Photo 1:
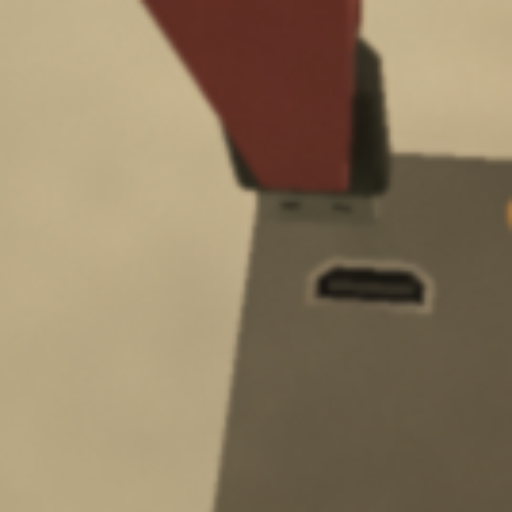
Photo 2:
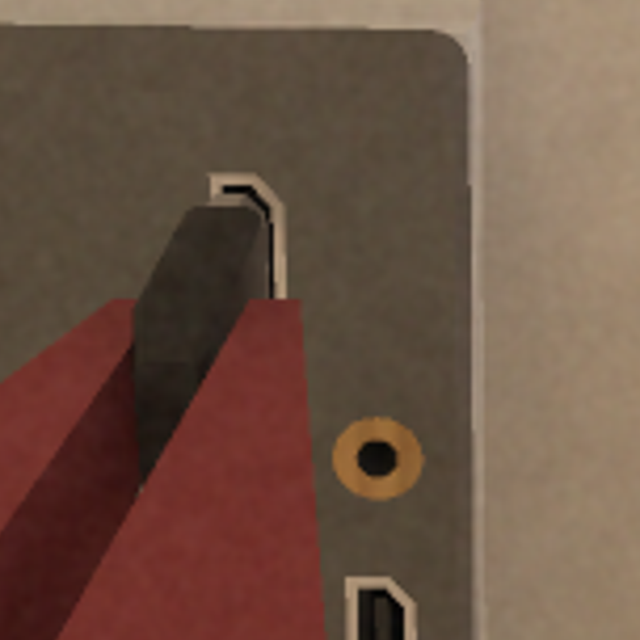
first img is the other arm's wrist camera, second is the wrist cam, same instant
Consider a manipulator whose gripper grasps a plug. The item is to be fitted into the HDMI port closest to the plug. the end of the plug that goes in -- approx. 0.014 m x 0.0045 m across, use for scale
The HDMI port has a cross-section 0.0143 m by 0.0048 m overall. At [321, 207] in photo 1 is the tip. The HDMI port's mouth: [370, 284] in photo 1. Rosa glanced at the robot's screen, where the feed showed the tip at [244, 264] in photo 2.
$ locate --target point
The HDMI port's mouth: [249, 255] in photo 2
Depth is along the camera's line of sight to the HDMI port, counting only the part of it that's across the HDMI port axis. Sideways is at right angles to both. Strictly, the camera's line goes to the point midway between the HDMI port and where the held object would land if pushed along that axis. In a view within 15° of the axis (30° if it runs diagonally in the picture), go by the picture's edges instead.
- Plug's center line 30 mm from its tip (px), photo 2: [183, 404]
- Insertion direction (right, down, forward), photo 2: [0.00, -0.30, 0.95]
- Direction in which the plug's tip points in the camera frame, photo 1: [0.04, 0.35, 0.94]
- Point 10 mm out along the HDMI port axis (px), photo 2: [232, 293]

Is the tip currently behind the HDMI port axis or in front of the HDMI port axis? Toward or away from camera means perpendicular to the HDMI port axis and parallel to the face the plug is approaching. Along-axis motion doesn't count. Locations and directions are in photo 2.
In front

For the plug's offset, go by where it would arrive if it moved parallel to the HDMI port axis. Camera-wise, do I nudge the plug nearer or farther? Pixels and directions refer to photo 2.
farther
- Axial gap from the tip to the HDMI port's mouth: 15.9 mm
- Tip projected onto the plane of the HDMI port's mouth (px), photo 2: [270, 205]

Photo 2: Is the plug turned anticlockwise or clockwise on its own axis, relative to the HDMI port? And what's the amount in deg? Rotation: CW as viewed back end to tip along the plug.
Anticlockwise, 1°
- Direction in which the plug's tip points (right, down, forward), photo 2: [0.00, -0.30, 0.95]

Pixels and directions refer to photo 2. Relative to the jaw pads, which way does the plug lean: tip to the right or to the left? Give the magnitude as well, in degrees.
0°
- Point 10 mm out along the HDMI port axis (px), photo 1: [365, 248]
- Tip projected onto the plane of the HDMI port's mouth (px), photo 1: [332, 267]

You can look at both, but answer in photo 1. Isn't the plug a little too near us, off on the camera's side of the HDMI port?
No
